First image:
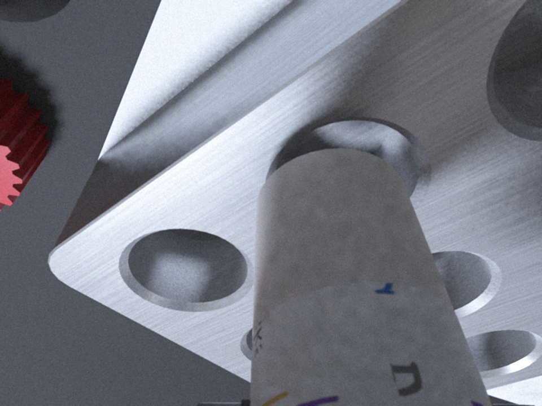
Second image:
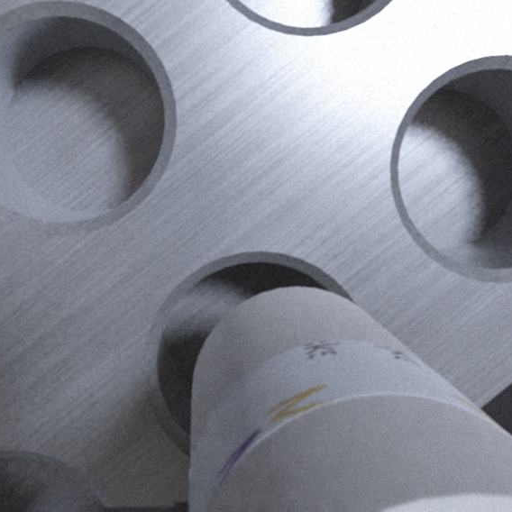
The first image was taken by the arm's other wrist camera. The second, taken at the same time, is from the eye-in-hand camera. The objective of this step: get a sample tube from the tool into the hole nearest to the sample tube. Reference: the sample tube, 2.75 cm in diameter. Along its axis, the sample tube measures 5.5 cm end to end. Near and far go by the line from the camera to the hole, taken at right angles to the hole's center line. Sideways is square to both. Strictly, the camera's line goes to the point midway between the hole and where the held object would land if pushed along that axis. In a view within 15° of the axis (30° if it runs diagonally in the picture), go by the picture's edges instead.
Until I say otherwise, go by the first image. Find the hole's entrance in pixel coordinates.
[346, 189]

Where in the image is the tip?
[329, 206]

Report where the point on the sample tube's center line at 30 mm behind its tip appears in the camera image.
[356, 361]

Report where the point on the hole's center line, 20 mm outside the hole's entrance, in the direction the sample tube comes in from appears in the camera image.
[364, 268]

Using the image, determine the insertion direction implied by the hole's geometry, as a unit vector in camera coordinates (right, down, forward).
[-0.01, -0.68, 0.74]

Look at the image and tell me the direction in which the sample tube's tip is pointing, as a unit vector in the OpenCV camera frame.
[-0.01, -0.68, 0.74]

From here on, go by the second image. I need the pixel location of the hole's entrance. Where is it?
[258, 365]

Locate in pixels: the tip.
[295, 388]

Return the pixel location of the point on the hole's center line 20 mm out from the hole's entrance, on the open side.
[275, 420]

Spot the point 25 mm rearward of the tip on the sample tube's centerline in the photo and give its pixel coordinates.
[335, 478]

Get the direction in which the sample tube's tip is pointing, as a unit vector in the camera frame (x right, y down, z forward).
[-0.04, -0.03, 1.00]

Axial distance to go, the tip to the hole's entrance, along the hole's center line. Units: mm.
6.2 mm

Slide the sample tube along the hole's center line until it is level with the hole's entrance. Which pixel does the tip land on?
[288, 373]

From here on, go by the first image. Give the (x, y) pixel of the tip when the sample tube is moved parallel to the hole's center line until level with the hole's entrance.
[325, 184]

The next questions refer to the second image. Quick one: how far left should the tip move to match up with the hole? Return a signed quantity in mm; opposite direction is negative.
+3.6

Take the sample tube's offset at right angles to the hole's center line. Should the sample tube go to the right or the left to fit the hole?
It should go to the left.

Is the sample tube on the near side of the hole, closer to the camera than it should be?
No

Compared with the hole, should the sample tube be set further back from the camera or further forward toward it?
Further forward

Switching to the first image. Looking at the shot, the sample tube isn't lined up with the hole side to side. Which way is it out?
Left
